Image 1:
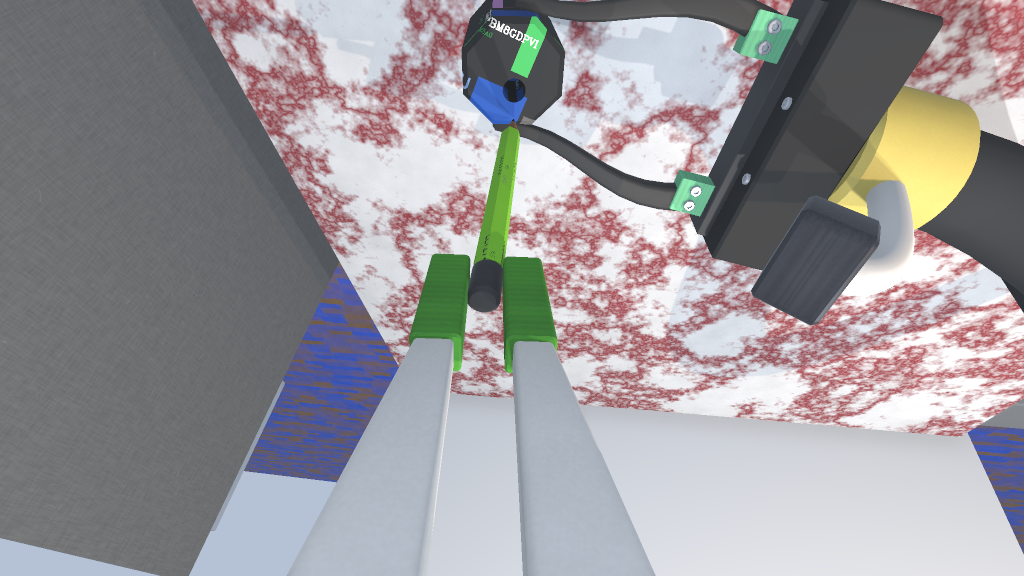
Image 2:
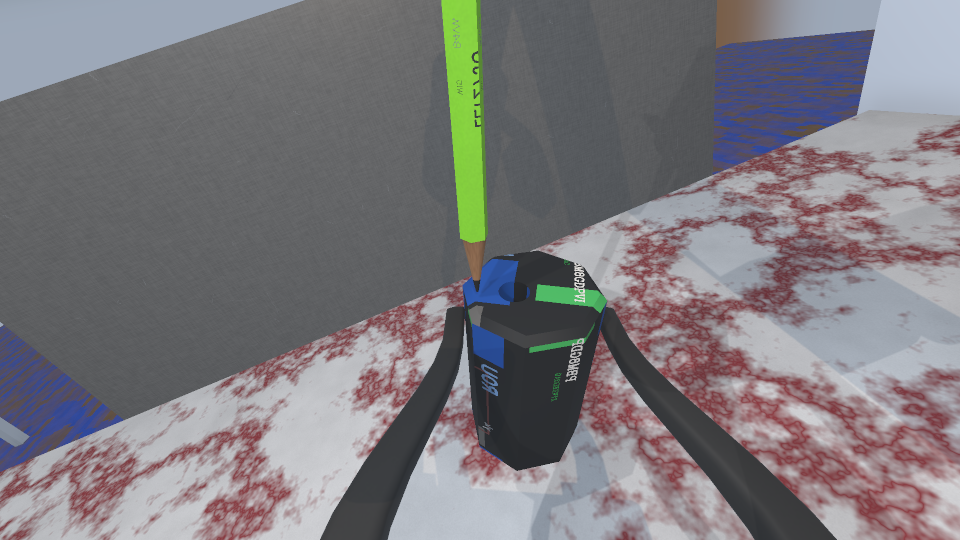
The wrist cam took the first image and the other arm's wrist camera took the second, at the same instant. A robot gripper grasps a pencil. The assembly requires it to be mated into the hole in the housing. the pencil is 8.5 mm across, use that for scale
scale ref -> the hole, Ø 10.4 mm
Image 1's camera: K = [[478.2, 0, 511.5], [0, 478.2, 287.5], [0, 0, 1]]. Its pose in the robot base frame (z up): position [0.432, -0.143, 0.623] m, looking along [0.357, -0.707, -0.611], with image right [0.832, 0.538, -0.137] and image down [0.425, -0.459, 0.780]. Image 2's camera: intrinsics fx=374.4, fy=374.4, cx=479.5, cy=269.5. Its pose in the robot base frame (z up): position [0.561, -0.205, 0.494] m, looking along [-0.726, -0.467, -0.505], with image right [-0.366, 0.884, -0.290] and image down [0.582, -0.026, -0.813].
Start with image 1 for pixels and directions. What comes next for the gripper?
Swing the pencil's tail end 5 degrees right, pivoting on its leading end. Move the pencil 1 mm right and 12 mm towards the camera. Then guide it straight in.

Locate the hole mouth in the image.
[514, 90]

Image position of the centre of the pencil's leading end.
[513, 120]

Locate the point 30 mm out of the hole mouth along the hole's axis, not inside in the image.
[515, 112]

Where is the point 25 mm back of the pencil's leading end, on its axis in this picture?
[510, 140]

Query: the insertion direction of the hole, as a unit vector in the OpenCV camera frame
[-0.02, -0.62, 0.78]

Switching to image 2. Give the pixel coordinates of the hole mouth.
[514, 291]

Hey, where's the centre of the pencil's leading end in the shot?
[477, 291]

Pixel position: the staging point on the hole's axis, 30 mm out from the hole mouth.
[517, 211]

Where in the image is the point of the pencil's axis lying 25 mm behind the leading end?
[473, 220]

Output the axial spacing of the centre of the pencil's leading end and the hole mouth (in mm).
3

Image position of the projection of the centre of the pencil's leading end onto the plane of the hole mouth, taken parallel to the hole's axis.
[477, 297]

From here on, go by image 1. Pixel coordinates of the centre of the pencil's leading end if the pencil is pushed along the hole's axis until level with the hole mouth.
[513, 118]
